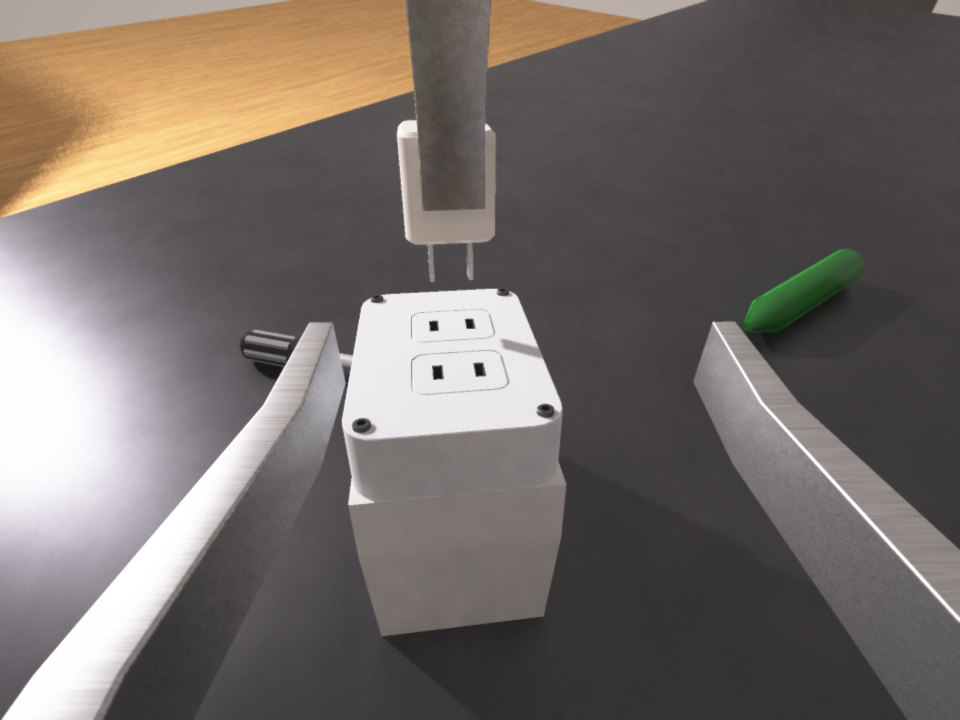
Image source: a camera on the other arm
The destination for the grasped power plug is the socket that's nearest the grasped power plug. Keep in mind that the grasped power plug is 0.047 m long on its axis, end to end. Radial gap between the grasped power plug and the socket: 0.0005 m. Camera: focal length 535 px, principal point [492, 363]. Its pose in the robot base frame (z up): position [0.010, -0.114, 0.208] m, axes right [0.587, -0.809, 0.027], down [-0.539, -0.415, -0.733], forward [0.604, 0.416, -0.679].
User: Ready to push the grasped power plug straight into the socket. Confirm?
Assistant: Yes. It's lined up and straight, so push it straight in.
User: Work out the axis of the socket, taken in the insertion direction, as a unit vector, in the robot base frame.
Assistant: [-0.14, -0.13, -0.98]
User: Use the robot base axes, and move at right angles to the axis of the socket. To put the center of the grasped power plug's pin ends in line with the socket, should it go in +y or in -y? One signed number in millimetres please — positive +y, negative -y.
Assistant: +0.3
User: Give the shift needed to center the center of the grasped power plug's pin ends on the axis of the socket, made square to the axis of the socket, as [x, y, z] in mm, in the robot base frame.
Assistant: [-0.3, 0.3, 0.0]
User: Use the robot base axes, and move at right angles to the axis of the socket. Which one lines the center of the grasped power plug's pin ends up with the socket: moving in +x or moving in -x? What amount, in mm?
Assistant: -x, 0.3 mm
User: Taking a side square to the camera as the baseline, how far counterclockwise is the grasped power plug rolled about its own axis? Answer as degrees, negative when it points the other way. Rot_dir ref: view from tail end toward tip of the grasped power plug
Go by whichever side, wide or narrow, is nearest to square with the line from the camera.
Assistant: +3
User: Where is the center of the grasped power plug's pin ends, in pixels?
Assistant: [451, 277]
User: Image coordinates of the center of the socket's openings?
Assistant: [452, 324]
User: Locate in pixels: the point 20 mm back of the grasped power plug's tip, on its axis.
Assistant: [448, 218]
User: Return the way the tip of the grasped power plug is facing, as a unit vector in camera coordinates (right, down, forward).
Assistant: [0.00, 0.85, 0.52]
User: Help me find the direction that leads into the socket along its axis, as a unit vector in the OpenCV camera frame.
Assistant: [0.00, 0.85, 0.52]
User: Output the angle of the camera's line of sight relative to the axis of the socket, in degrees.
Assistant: 63°
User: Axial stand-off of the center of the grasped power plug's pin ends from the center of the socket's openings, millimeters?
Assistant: 17.7 mm
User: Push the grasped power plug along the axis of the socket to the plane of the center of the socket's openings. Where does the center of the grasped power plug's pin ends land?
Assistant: [453, 324]
